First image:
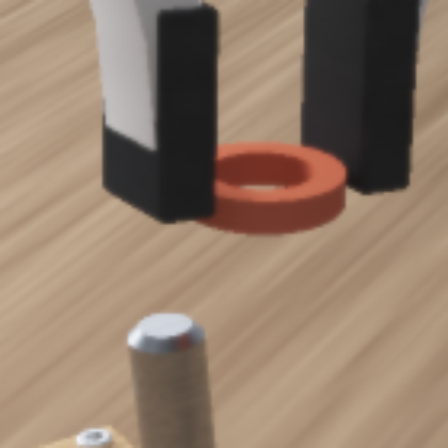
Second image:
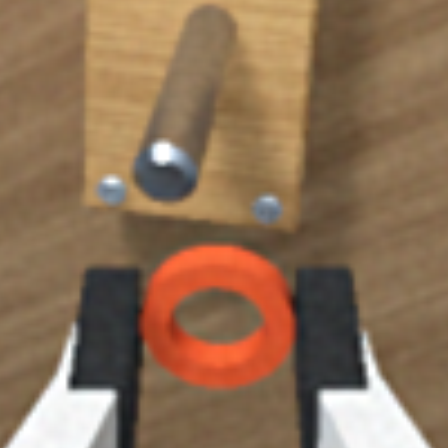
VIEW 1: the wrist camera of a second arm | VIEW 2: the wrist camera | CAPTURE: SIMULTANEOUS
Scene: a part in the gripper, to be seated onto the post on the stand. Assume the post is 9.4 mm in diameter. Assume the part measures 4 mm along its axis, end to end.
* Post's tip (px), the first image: (165, 324)
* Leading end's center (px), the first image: (262, 204)
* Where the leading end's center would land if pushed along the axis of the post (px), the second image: (234, 236)
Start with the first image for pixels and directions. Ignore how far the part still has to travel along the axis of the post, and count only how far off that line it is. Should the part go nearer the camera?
No
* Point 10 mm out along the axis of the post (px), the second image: (150, 221)
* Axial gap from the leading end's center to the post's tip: 15.9 mm
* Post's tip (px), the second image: (163, 180)
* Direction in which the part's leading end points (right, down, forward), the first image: [-0.05, 0.86, 0.50]
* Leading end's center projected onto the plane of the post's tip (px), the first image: (271, 326)
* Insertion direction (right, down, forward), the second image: [0.13, -0.42, 0.90]
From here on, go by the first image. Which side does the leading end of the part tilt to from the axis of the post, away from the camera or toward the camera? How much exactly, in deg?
Toward, 2°
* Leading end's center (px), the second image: (219, 306)
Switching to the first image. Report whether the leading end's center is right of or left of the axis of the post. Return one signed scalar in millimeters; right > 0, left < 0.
12.7
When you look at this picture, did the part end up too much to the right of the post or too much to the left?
right
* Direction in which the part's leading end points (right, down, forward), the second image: [0.06, -0.42, 0.90]
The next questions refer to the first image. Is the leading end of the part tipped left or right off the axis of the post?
Left
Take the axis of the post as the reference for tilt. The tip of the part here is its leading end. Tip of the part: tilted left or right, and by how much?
Left by 4°
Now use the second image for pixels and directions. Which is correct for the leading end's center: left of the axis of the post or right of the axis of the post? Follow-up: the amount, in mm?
Right, 11.6 mm
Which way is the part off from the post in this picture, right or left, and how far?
Right, 11.6 mm
